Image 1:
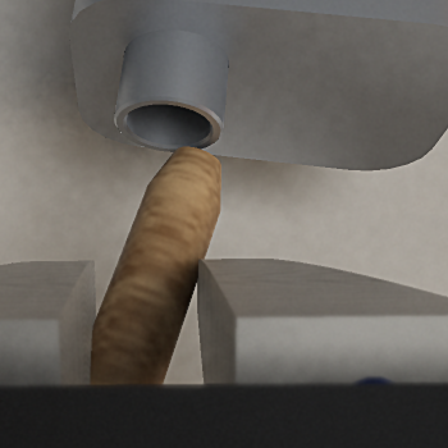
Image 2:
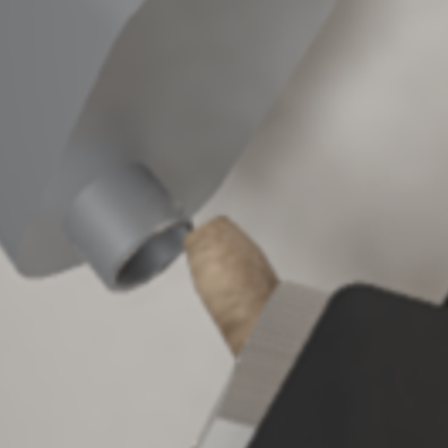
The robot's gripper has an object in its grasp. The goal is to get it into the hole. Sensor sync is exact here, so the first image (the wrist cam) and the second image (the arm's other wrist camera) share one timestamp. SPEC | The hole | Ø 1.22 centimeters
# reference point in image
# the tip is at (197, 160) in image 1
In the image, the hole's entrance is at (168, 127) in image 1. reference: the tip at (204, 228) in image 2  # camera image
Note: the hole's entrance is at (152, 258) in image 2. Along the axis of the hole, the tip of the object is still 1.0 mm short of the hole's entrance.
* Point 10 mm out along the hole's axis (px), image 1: (160, 190)
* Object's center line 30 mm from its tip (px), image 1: (129, 347)
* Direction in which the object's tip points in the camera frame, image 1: [0.35, -0.83, 0.44]
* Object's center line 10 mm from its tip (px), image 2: (238, 287)
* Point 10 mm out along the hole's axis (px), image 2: (193, 309)
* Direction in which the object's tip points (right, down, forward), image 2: [-0.51, -0.84, 0.20]
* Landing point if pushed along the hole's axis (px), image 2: (200, 223)
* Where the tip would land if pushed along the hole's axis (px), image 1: (198, 154)

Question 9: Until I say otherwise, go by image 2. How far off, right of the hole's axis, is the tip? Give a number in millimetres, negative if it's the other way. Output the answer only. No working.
8.6

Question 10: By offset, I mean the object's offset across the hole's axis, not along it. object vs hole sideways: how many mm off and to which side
8.6 mm, right

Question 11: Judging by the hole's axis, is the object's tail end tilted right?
No

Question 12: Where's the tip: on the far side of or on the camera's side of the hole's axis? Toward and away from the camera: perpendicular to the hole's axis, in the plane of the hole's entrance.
Far side

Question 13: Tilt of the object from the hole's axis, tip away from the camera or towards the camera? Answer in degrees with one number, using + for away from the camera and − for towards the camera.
-9

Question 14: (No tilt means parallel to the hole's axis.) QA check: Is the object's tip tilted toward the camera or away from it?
The tip is tilted 9° toward the camera.

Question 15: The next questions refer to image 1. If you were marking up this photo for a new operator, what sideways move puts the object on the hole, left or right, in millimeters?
Left, 4.8 mm

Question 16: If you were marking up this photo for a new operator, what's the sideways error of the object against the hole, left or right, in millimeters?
Right, 4.8 mm
